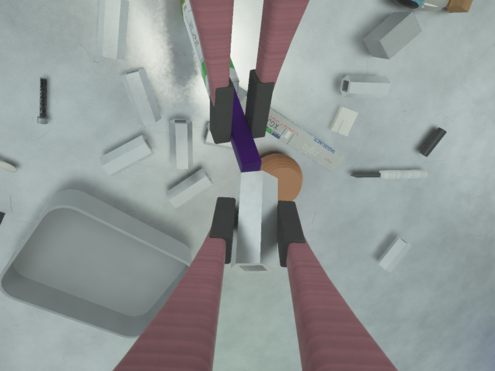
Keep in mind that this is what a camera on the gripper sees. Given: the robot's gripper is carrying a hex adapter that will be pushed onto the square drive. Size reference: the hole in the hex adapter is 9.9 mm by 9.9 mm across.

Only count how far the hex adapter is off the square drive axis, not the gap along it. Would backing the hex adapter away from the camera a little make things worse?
No

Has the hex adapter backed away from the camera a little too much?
No

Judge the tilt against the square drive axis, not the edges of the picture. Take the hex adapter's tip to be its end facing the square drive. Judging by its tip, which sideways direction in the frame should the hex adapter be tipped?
Left

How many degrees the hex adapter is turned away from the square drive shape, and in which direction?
20° counterclockwise

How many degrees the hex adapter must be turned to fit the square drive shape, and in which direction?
20° clockwise
